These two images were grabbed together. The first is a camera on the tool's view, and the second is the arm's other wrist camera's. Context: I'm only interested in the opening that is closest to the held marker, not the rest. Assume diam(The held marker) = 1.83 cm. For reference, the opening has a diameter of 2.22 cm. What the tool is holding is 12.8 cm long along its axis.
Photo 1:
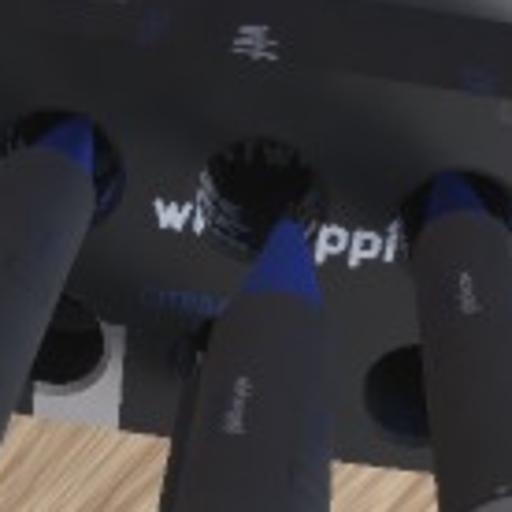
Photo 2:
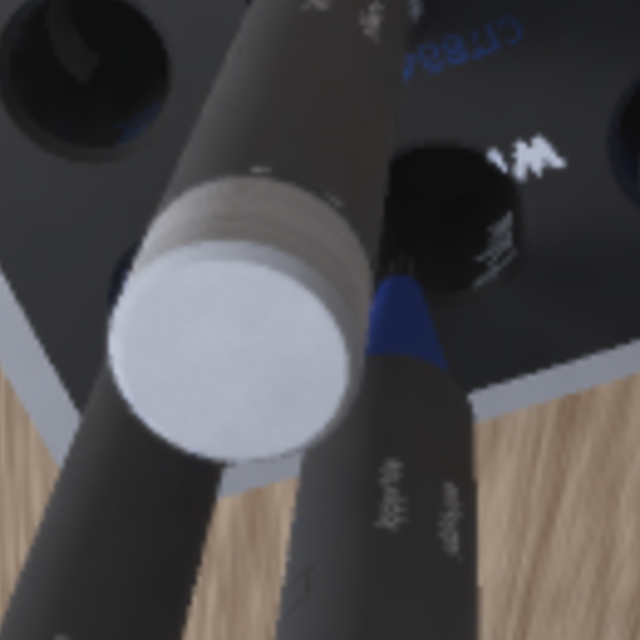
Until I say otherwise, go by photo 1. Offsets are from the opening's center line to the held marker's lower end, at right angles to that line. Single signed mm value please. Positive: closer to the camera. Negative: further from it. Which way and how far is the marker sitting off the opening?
1.3
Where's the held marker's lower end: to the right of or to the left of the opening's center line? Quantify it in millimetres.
Right, 6.2 mm
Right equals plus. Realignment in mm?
-6.2 mm
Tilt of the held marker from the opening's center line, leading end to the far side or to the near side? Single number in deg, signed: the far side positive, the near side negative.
-1
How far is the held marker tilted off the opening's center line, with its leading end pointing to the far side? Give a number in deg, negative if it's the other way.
-1
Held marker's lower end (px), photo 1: (292, 205)
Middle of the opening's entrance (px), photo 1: (257, 201)
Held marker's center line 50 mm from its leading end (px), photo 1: (270, 372)
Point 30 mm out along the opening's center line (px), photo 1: (245, 286)
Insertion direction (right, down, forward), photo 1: [0.01, -0.46, 0.89]
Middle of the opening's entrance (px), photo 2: (442, 225)
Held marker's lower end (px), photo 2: (403, 258)
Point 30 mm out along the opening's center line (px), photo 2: (437, 335)
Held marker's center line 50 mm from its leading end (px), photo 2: (389, 461)
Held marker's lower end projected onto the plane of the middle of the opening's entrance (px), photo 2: (404, 248)
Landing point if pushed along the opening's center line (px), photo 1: (293, 198)
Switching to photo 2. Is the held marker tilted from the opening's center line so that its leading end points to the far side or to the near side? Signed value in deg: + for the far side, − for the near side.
1
